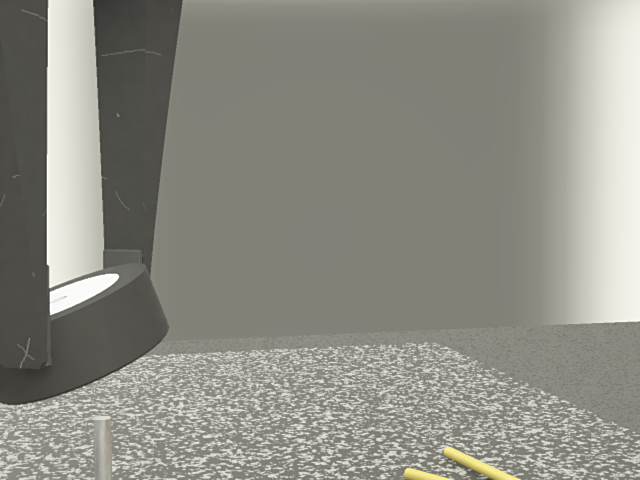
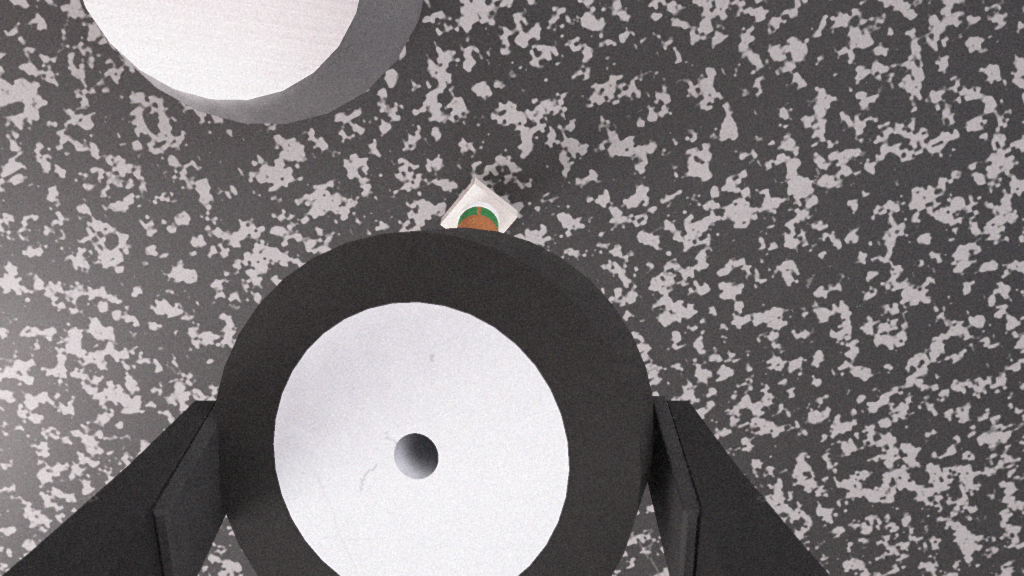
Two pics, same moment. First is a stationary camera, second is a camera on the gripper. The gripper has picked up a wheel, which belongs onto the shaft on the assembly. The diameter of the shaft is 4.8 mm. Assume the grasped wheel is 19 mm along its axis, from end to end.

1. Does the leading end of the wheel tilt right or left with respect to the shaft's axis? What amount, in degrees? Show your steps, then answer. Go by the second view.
Leading end at (462, 419)
10 mm back along its center line: (439, 437)
If it were straight, that would be at (458, 460)
The difference has a component of 21.0 px left
At about 8.28 px/mm, that's 21.0 / 8.28 = 2.5 mm
Its rear end leans asin(2.5 / 10) = 14° that way, so its leading end points right
Answer: 14 degrees right
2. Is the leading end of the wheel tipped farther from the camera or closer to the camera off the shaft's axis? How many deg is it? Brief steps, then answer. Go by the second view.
Leading end at (462, 419)
10 mm back along its center line: (439, 437)
If it were straight, that would be at (458, 460)
The difference has a component of 18.0 px closer to the camera
At about 7.18 px/mm, that's 18.0 / 7.18 = 2.5 mm
Its rear end leans asin(2.5 / 10) = 14° that way, so its leading end points farther from the camera
Answer: 14 degrees farther
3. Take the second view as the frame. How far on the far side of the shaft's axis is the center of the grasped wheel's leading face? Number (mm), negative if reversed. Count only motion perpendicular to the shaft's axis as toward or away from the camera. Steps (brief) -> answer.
The second view: leading end at (462, 419), shaft at (459, 402)
The first view: leading end at (84, 361), shaft at (102, 417)
Let g be the gap along the axis, d the offset away from the second view's camera, and s the offset to the right in the second view
s ≈ 0.6 mm
In the second view it looks 2.1 mm out along the axis: 0.48 g + 0.88 d = 2.1
In the first view it looks 15.5 mm out along the axis: 0.97 g - 0.13 d + 0.19 s = 15.5
Solving: g = 15.1 mm, d = -5.8 mm
Answer: -5.8
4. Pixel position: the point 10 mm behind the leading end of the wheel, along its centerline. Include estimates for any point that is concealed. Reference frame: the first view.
(70, 329)
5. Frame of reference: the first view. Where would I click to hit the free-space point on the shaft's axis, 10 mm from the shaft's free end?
(101, 381)
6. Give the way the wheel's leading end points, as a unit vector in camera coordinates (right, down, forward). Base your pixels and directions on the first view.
[0.33, 0.92, 0.20]
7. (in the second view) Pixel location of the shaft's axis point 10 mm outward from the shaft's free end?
(456, 437)
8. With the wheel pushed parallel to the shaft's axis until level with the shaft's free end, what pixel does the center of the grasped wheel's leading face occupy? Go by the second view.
(467, 368)
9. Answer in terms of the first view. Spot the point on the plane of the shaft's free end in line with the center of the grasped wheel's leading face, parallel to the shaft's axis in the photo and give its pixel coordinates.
(85, 415)
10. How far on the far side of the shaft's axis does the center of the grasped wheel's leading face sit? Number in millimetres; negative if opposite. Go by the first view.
3.7
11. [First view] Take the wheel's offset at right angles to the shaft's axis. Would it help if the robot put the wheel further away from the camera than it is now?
No
